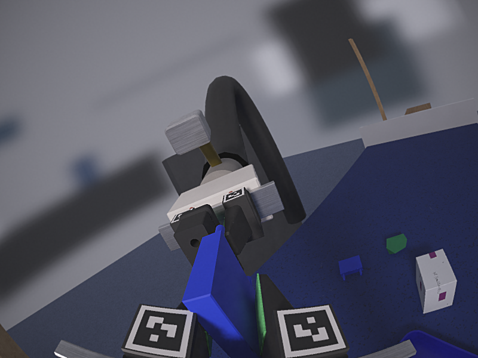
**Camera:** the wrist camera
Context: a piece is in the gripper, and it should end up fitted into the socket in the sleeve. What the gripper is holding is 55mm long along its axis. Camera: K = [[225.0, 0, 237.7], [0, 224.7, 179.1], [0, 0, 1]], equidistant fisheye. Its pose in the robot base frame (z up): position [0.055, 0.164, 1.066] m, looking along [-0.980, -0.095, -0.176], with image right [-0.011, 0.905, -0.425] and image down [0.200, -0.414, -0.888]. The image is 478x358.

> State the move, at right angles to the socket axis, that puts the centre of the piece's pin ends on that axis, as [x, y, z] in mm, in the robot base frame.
[-0.4, -15.9, -2.4]
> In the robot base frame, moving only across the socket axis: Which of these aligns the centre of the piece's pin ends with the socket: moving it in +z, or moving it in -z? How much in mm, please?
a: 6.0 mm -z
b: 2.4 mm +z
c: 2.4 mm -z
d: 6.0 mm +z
c
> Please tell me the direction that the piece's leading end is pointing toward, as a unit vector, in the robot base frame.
[-1.00, 0.00, 0.02]
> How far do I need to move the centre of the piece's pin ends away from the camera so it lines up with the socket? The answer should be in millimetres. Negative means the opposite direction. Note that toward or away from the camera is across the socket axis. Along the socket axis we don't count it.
+10.4
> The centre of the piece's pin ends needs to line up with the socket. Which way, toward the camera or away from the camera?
away
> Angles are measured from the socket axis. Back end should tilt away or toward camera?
away
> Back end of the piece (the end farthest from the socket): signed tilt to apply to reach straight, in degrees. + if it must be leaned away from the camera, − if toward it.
2.6°
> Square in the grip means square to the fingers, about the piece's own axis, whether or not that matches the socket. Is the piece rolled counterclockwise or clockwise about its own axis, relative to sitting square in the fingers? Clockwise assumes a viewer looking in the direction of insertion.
counterclockwise
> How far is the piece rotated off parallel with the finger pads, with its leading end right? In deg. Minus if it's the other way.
+0.9
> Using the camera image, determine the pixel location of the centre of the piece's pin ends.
(234, 255)
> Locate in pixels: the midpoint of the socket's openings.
(209, 267)
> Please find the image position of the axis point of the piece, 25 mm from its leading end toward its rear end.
(233, 286)
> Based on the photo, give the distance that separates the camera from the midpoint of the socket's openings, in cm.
12.2 cm
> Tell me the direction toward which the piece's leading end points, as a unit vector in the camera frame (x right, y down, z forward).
[0.00, -0.22, 0.98]
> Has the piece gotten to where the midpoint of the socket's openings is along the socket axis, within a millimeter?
yes
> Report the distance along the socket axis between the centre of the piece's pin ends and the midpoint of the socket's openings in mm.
1.0 mm
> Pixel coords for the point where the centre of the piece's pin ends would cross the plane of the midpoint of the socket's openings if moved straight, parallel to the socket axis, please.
(234, 254)
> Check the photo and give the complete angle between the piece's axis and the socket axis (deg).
2.7°
